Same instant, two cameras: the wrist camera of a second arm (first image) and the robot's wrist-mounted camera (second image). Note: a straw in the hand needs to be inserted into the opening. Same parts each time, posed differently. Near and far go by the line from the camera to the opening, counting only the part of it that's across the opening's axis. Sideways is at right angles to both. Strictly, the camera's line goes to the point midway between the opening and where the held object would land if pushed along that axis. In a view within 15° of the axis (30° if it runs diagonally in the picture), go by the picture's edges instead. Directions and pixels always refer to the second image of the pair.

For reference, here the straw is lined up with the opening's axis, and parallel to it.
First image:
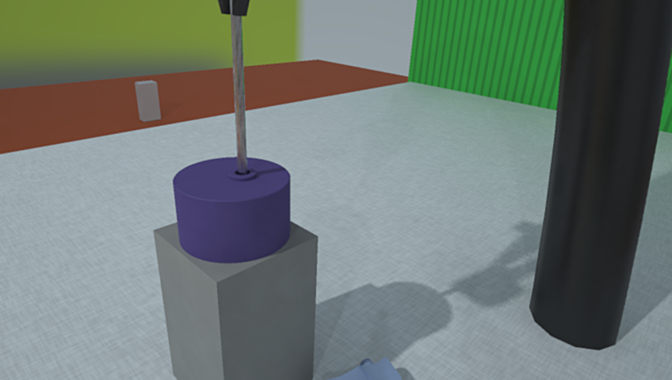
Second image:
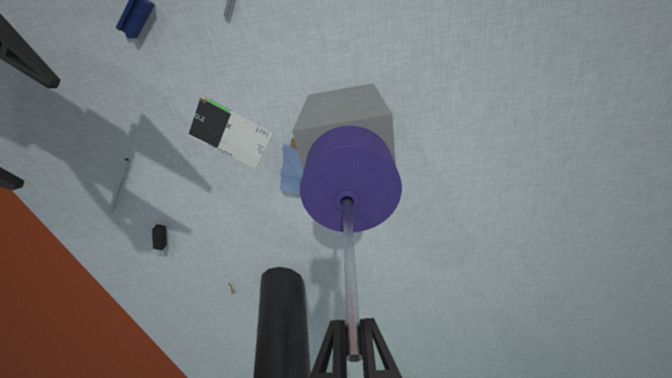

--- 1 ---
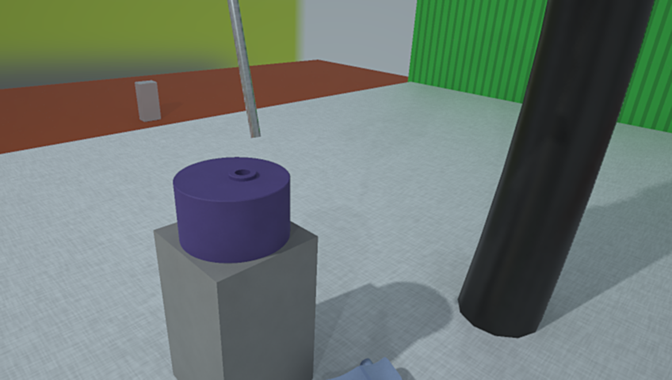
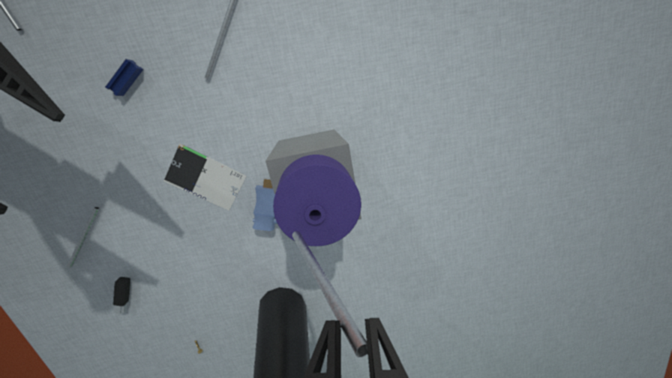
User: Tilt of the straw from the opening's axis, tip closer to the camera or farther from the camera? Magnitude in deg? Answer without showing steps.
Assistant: Farther, 2 degrees
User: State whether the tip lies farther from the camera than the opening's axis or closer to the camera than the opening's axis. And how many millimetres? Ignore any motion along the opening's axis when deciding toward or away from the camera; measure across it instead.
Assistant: Farther, 3.1 mm
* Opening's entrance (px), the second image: (315, 215)

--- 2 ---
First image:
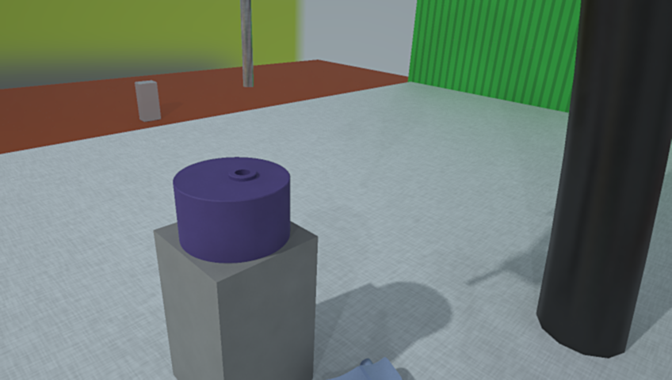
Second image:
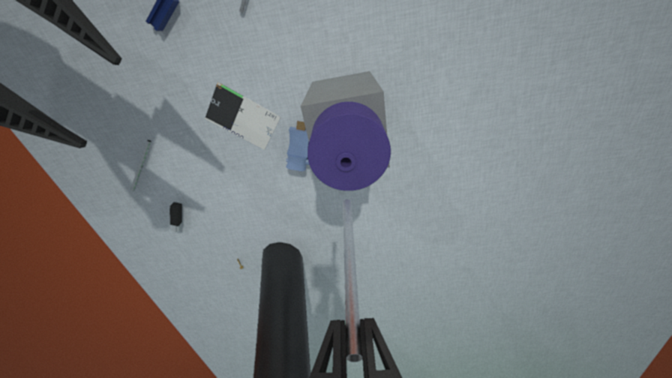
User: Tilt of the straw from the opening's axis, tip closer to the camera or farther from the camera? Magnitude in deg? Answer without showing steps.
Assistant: 0 degrees
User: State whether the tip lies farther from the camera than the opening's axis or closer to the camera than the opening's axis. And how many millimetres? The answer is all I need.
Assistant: Farther, 5.3 mm
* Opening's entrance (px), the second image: (345, 162)

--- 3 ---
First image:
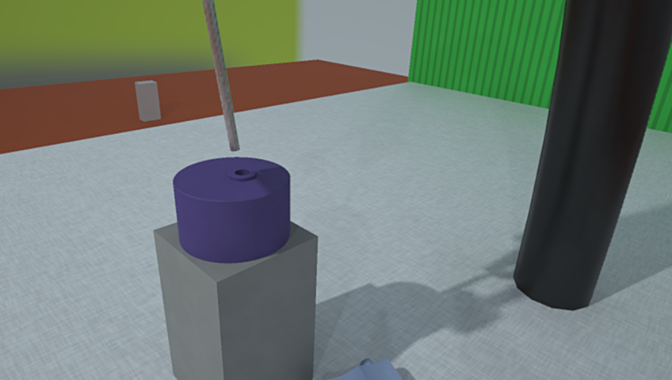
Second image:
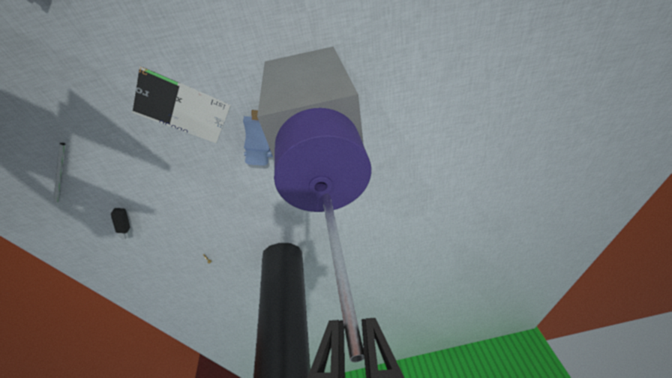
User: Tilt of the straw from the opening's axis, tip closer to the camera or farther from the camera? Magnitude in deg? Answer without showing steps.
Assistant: Farther, 8 degrees
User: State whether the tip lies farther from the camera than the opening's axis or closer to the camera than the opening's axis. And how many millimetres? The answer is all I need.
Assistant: Closer, 2.9 mm
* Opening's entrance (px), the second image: (320, 186)

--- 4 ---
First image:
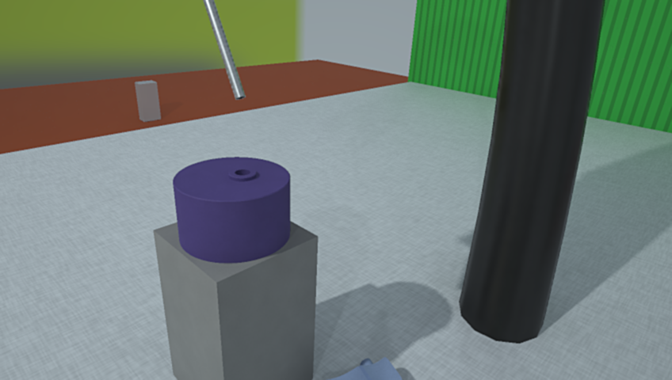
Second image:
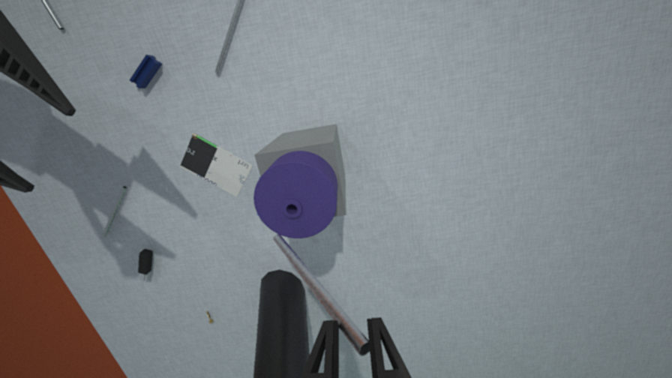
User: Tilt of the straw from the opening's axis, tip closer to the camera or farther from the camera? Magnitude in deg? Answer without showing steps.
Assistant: Farther, 17 degrees
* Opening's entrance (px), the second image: (291, 209)
